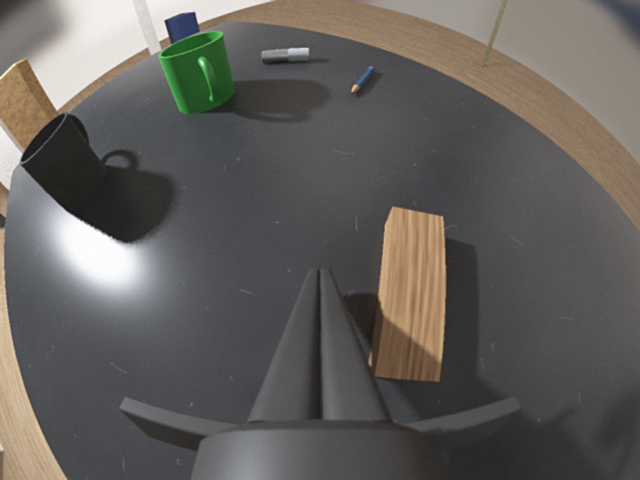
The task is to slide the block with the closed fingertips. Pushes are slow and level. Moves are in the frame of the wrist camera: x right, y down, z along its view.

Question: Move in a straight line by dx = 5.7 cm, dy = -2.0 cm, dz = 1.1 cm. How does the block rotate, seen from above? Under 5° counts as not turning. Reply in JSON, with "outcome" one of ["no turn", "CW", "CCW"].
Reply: {"outcome": "CW"}
